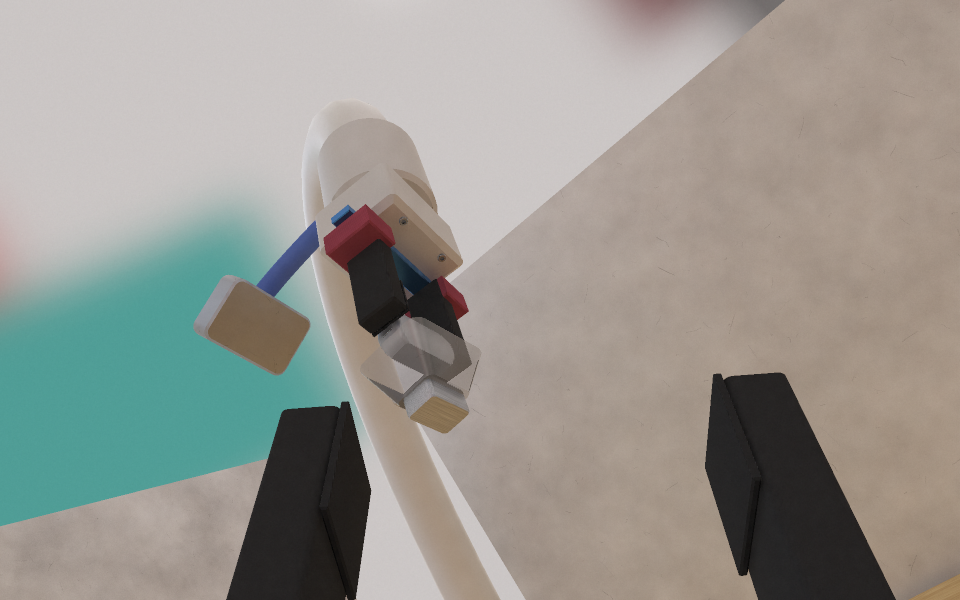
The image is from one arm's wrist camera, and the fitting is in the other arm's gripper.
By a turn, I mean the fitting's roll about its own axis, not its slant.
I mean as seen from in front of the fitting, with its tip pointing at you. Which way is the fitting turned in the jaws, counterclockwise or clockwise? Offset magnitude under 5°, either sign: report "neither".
counterclockwise
